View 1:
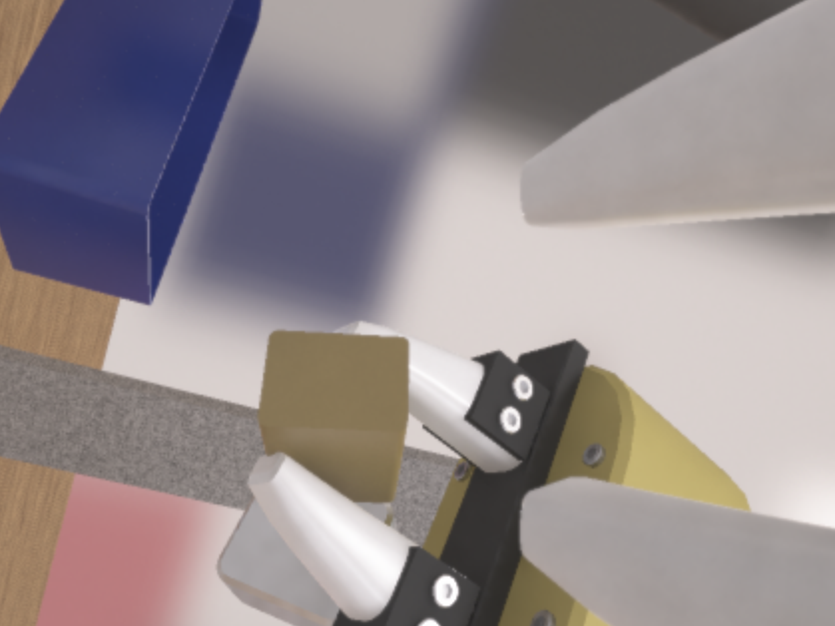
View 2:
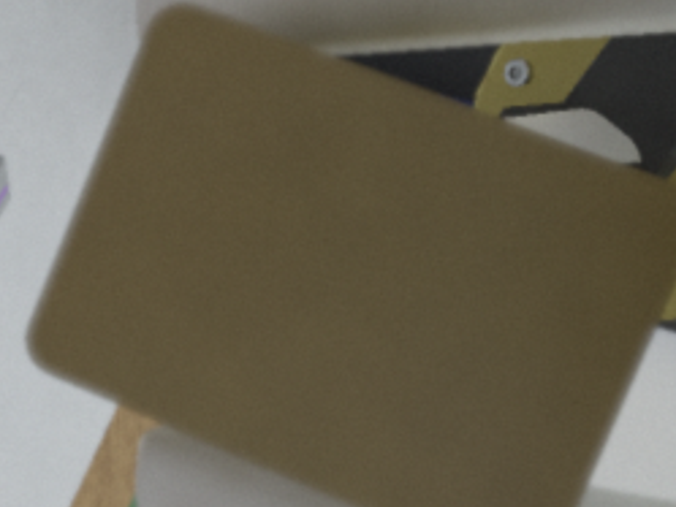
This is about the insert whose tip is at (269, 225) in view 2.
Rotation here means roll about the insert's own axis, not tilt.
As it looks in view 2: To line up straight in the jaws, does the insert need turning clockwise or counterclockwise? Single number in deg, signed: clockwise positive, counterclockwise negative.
-21.8

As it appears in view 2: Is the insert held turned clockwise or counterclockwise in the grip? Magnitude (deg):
clockwise, 21.8 degrees
